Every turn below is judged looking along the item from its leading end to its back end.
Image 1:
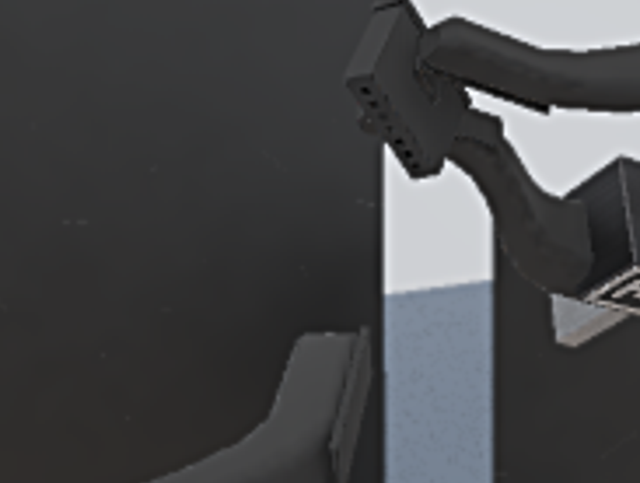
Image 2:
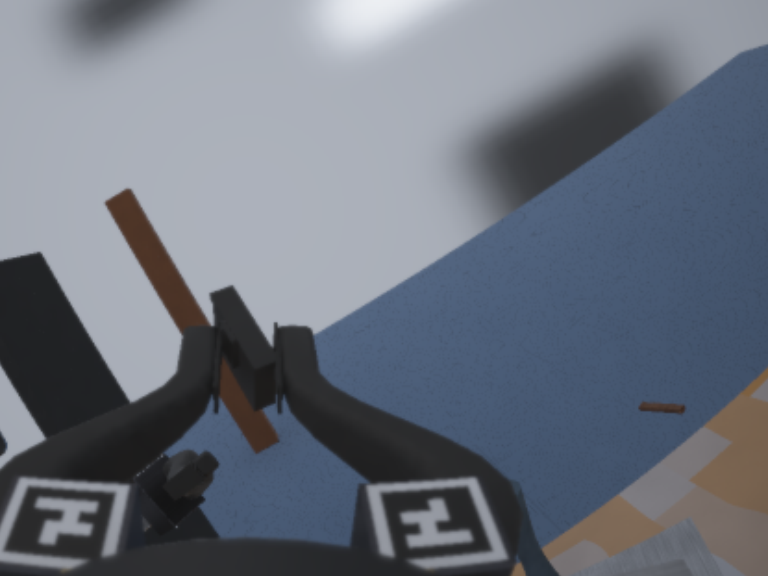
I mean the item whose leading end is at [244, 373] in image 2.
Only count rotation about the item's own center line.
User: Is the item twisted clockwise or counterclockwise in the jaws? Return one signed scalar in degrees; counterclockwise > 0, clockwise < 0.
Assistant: -25.6
